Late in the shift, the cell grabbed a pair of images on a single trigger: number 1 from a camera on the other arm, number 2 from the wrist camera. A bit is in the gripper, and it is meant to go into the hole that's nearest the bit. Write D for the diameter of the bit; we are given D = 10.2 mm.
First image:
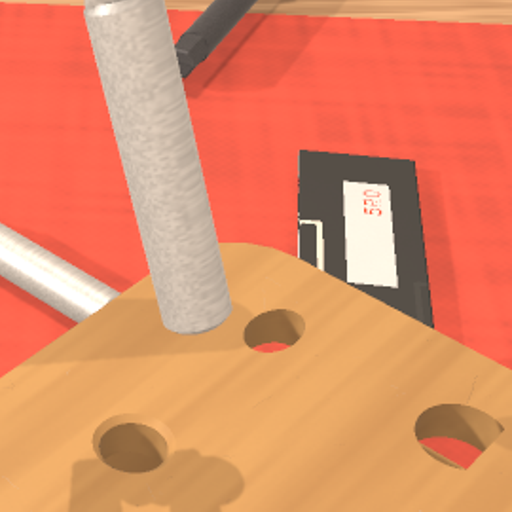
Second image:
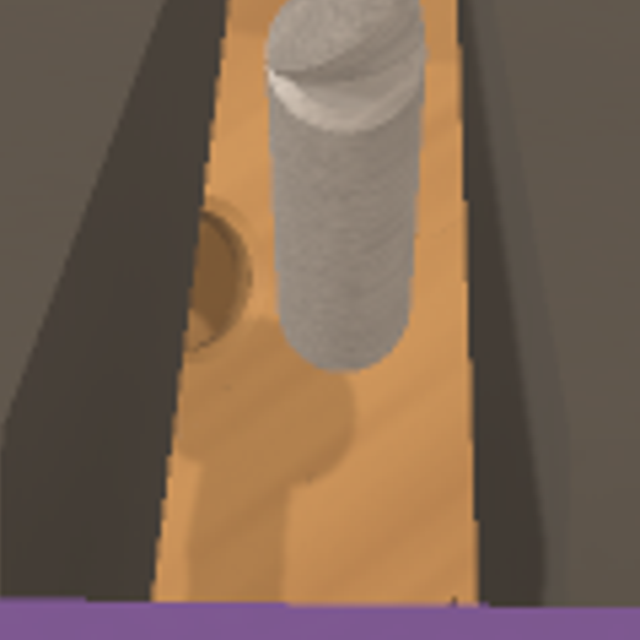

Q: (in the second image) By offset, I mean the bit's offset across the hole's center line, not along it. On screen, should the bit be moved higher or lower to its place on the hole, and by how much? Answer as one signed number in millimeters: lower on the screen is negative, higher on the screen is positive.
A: +3.3 mm

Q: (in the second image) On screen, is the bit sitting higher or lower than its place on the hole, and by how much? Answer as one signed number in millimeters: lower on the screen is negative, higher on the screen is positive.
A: -3.3 mm

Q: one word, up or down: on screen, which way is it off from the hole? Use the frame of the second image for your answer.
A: down

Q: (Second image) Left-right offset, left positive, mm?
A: -6.9 mm

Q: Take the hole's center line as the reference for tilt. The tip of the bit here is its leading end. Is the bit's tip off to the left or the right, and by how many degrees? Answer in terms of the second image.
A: The right, 13°

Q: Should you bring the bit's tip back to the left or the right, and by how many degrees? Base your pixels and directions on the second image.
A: The left, 13°

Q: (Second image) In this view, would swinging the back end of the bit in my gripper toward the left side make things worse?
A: Yes

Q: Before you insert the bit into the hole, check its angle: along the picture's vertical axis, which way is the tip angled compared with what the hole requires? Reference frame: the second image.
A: Down
